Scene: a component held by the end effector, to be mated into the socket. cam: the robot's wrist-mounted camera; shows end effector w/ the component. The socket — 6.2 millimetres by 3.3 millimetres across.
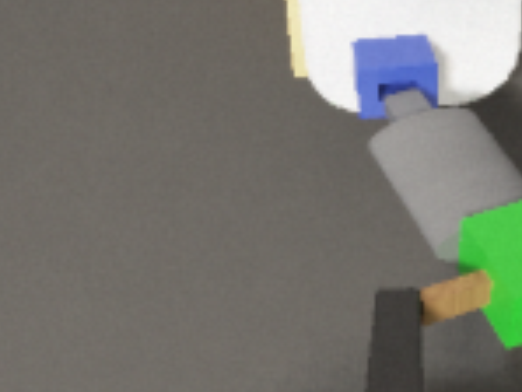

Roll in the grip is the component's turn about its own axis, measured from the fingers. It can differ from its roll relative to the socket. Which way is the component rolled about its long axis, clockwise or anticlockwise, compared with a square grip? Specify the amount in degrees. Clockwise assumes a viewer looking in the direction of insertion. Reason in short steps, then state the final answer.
Across its tip, its midline runs from x=384, y=103 to x=416, y=95
Square in the fingers, that would run from x=384, y=103 to x=416, y=94
So it's rolled about 2° clockwise
=> clockwise, 2 degrees
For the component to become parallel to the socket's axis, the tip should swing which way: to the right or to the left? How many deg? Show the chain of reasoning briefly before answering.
Tip at x=400, y=99
30 mm back along its center line: x=489, y=226
If it were straight, that would be at x=432, y=220
The difference has a component of 54.6 px to the right
At about 7.51 px/mm, that's 54.6 / 7.51 = 7.3 mm
Its tail end leans asin(7.3 / 30) = 14° that way, so its tip points to the left
=> right, 14 degrees
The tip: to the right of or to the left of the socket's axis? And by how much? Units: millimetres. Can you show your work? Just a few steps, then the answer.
Tip at x=400, y=99, socket at x=398, y=91
Gap along the axis ≈ 2.4 mm
Pushed straight in, it lands at x=397, y=91
Its miss has a component of 0.4 px to the left
Scale that way ≈ 6.39 px/mm
Offset = 0.4 / 6.39 = 0.1 mm
=> left, 0.1 mm
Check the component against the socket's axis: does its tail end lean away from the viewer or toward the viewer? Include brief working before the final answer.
Tip at x=400, y=99
30 mm back along its center line: x=489, y=226
If it were straight, that would be at x=432, y=220
The difference has a component of 25.3 px away from the viewer
At about 5.63 px/mm, that's 25.3 / 5.63 = 4.5 mm
Its tail end leans asin(4.5 / 30) = 9° that way, so its tip points toward the viewer
=> away
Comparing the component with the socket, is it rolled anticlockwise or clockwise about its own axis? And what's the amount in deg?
0 degrees
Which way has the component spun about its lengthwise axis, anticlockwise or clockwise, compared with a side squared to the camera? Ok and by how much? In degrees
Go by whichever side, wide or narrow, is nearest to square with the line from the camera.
clockwise, 27 degrees
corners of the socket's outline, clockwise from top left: x=378, y=84, x=417, y=80, x=418, y=98, x=378, y=101
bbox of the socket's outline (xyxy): [378, 80, 418, 101]
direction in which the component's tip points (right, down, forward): [-0.39, -0.76, 0.53]
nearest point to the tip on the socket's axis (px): x=400, y=99
